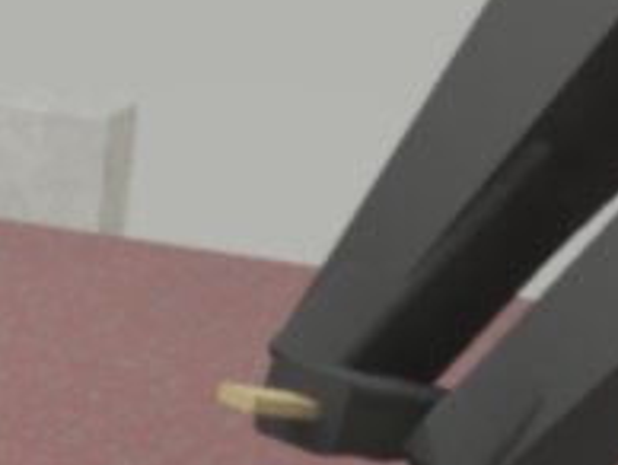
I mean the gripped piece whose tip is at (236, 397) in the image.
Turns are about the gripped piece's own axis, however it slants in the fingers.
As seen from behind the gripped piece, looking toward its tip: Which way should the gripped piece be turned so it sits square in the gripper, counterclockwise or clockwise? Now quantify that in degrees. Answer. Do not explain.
counterclockwise, 15°
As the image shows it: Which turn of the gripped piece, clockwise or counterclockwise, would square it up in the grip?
clockwise
